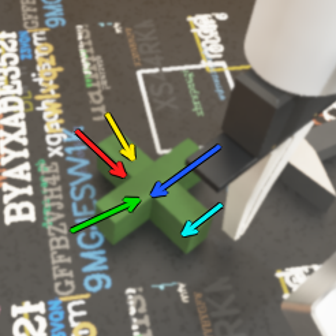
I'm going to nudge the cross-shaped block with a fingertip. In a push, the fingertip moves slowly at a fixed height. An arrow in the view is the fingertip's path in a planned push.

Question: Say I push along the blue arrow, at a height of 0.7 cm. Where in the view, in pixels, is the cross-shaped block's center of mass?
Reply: (151, 190)

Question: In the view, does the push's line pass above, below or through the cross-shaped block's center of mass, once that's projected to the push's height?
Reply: Through it

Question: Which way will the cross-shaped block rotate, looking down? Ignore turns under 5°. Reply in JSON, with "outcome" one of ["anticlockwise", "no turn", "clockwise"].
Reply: {"outcome": "no turn"}
